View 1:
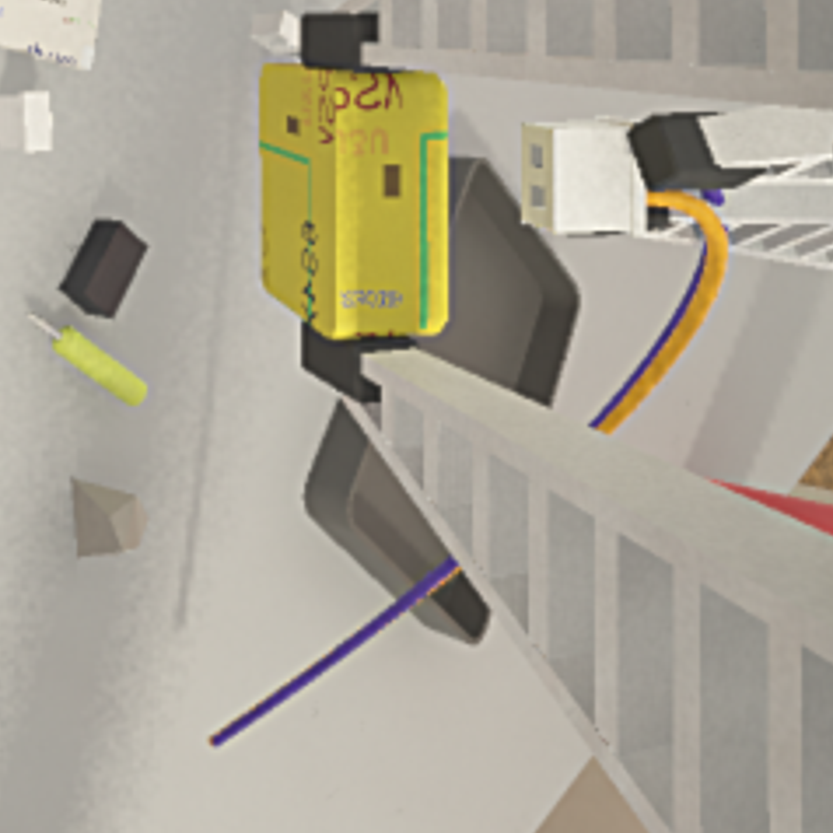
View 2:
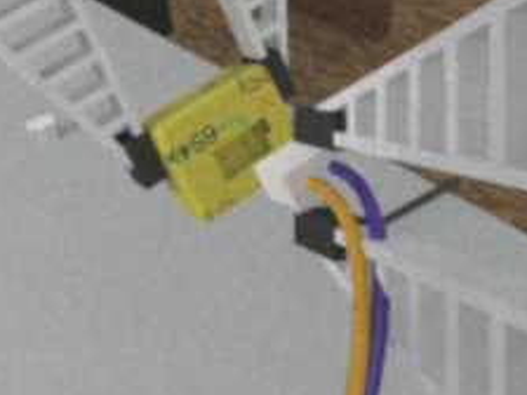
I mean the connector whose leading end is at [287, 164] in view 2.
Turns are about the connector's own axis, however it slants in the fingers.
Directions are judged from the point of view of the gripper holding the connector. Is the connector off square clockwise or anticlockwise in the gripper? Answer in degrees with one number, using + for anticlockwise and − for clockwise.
29
